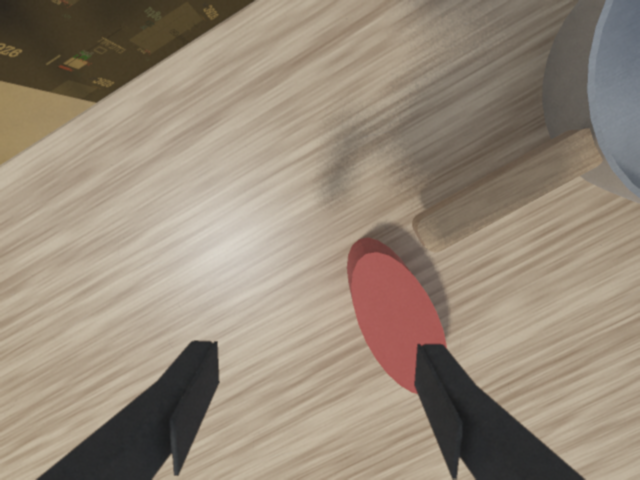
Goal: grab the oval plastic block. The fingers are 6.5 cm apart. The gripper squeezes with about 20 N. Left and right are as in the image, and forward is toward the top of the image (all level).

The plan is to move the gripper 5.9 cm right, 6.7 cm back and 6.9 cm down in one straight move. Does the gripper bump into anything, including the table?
No
